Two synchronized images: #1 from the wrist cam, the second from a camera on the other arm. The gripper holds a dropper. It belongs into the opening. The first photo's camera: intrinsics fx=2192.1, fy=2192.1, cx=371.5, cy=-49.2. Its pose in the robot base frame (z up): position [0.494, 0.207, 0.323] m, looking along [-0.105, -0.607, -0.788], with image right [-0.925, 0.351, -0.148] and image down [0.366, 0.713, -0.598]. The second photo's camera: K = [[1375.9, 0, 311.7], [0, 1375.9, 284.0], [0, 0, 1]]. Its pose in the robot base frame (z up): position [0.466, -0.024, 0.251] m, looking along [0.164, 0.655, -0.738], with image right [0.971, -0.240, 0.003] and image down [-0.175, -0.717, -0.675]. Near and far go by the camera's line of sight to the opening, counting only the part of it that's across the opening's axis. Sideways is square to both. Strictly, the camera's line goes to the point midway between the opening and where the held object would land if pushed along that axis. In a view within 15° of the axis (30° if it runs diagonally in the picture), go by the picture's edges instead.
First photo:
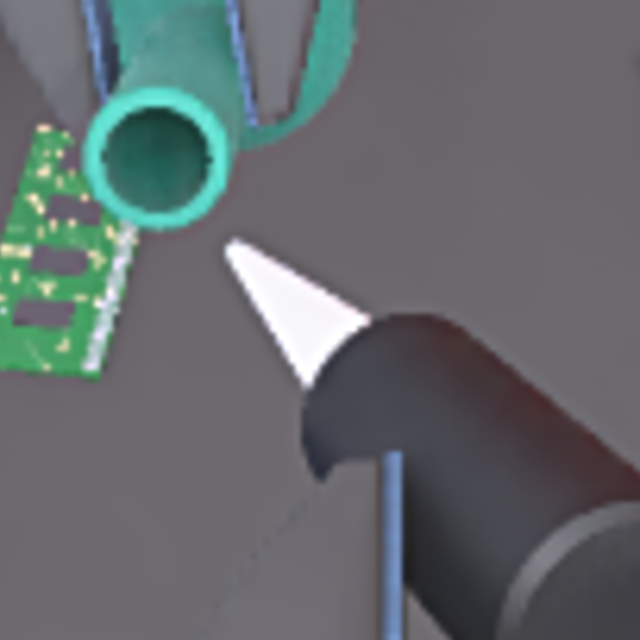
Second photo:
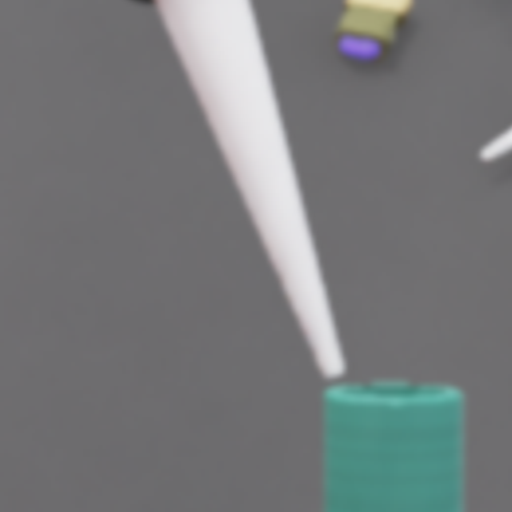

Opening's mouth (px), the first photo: (156, 160)
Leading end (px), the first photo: (236, 251)
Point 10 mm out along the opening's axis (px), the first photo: (145, 182)
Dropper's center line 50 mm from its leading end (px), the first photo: (387, 400)
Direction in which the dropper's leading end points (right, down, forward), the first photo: [-0.32, -0.13, 0.94]
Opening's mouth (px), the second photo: (393, 391)
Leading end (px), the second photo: (334, 373)
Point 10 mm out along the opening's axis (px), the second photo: (393, 305)
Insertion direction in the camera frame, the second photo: [0.00, 1.00, 0.03]
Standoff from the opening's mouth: 1.0 mm
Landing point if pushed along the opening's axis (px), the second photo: (334, 381)
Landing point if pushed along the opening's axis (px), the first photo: (236, 248)
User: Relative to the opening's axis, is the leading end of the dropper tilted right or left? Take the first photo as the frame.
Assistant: Left
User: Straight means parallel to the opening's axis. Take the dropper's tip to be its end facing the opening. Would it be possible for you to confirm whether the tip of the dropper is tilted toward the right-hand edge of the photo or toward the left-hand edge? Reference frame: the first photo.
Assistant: It is tilted toward the left-hand edge.
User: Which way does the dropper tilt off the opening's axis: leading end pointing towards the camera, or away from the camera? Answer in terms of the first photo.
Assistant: Away
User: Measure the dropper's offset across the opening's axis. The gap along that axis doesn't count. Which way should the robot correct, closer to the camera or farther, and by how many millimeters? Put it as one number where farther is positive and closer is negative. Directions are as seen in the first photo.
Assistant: -6.4 mm
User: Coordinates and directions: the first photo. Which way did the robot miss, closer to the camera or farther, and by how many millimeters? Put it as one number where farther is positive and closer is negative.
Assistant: +6.4 mm
